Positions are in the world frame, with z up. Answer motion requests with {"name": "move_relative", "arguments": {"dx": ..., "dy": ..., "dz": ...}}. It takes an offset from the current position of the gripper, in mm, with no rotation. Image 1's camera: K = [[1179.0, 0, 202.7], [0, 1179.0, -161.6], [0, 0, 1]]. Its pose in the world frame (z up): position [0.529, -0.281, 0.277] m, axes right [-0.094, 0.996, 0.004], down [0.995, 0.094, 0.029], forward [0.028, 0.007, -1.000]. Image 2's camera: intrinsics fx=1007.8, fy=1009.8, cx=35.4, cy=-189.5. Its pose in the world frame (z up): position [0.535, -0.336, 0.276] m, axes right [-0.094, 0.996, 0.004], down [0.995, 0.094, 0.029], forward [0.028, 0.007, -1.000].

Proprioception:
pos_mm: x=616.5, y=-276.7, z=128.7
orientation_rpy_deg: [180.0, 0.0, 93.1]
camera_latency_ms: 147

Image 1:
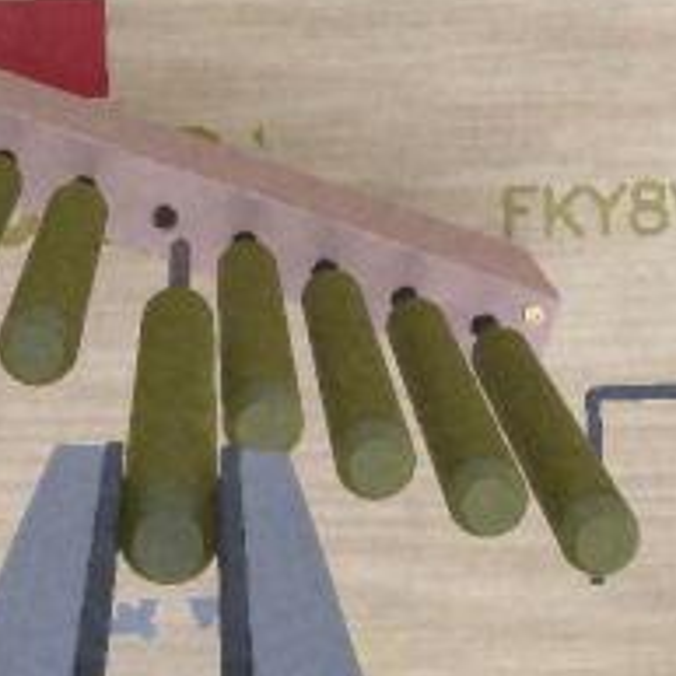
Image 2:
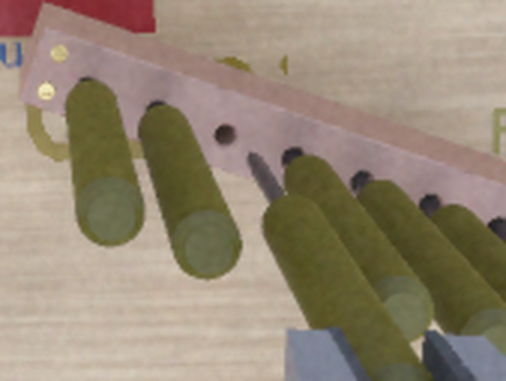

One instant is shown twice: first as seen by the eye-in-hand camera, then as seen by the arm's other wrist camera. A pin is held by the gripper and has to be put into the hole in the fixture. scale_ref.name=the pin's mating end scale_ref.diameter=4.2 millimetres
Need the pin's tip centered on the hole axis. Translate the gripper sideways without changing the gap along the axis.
{"name": "move_relative", "arguments": {"dx": 0.2, "dy": -3.7, "dz": 0.0}}
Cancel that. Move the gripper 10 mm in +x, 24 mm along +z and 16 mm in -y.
{"name": "move_relative", "arguments": {"dx": 10.0, "dy": -16.0, "dz": 24.0}}
